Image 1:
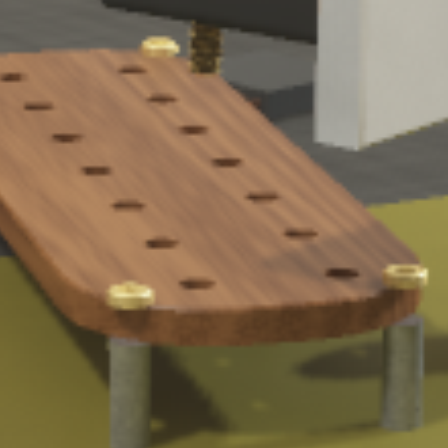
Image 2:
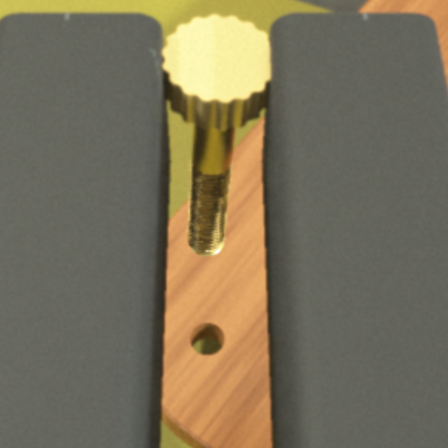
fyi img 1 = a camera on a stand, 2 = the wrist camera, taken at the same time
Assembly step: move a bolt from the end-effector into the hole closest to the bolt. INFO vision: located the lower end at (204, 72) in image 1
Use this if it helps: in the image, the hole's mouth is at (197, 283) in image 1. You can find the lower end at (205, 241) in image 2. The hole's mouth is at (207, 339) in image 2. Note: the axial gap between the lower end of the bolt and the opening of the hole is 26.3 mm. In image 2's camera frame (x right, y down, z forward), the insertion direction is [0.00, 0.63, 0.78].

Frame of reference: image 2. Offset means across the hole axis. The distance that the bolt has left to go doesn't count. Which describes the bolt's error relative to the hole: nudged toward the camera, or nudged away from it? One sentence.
It's nudged toward the camera.

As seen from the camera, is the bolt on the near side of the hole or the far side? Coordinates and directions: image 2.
near

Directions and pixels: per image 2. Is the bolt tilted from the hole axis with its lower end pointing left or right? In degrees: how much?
Left, 3°

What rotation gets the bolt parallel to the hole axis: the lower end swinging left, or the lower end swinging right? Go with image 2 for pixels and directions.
Right
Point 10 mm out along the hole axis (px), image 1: (197, 203)
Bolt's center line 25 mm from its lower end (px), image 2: (216, 93)
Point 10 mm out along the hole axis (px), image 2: (206, 303)
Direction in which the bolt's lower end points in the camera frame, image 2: [-0.05, 0.63, 0.77]
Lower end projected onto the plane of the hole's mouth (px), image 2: (207, 345)
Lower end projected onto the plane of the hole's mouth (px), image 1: (203, 285)

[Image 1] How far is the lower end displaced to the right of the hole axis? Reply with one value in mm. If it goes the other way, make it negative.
+1

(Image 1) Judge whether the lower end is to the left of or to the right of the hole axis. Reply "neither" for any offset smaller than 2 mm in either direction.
neither

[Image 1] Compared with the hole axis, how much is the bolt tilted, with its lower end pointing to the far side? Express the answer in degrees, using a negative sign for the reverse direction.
-2
